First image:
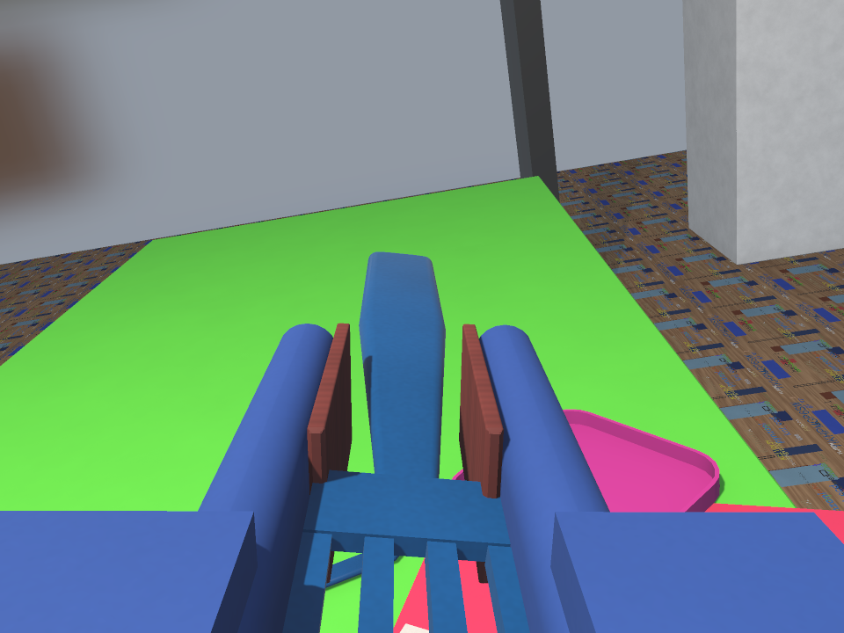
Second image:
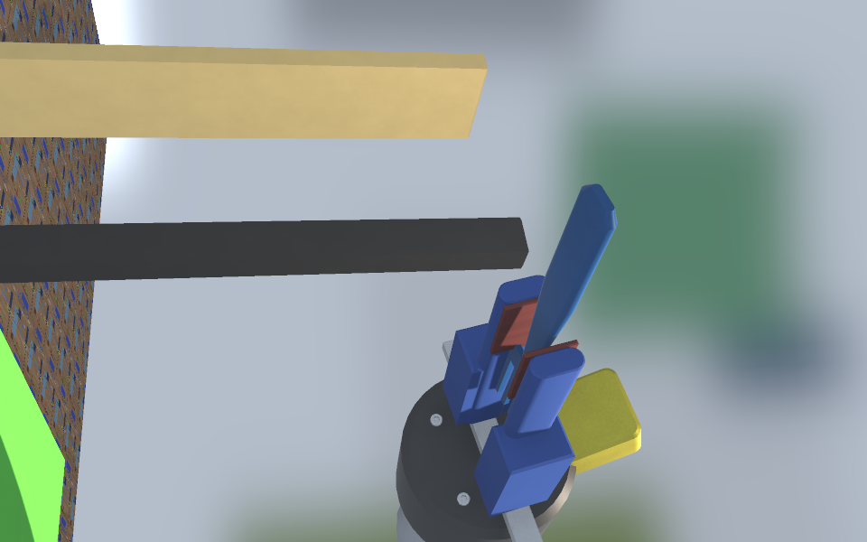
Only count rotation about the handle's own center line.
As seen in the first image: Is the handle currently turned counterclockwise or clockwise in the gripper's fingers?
clockwise
